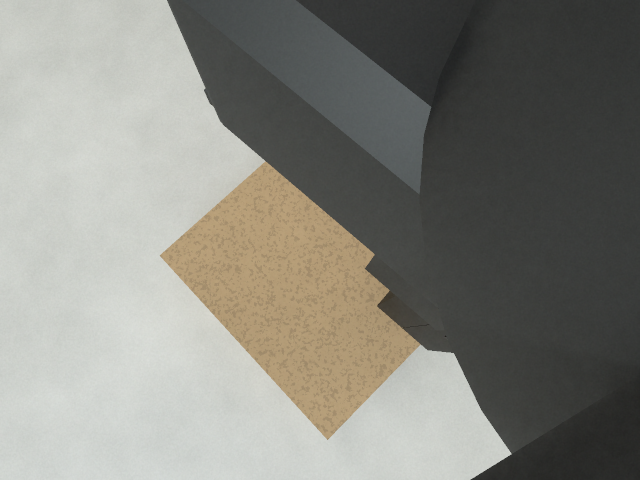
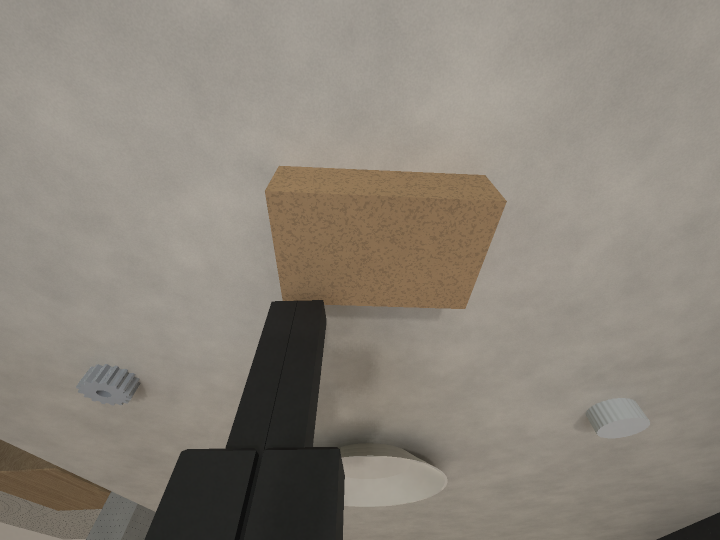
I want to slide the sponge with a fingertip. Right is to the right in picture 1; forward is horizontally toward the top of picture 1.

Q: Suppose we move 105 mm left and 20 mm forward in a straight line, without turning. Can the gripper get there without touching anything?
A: Yes
